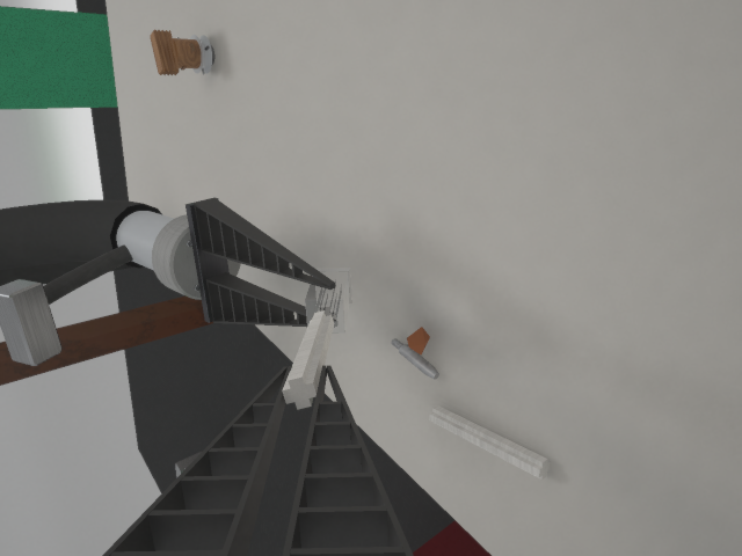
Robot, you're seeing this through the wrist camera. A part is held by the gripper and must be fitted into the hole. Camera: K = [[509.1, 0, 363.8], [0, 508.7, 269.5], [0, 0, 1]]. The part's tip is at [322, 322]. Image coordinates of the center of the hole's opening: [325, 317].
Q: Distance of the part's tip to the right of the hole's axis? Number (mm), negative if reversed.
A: -1
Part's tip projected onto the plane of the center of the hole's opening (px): [324, 312]
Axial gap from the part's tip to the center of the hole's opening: 12 mm
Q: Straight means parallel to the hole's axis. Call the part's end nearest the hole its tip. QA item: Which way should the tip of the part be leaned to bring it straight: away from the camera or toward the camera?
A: The tip should be leaned 10° toward the camera.
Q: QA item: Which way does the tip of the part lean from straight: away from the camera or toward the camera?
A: The tip leans 10° away from the camera.
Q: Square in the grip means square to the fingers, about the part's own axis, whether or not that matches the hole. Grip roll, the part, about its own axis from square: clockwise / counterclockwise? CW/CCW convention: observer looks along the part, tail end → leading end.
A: Counterclockwise
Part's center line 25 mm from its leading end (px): [317, 337]
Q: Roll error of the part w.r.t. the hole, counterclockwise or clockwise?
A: Counterclockwise
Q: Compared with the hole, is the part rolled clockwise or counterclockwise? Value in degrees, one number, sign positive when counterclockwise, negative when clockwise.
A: 13
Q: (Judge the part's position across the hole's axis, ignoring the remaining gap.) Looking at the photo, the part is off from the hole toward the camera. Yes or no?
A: Yes
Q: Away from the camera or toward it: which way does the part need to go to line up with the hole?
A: away
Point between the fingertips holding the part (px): [307, 370]
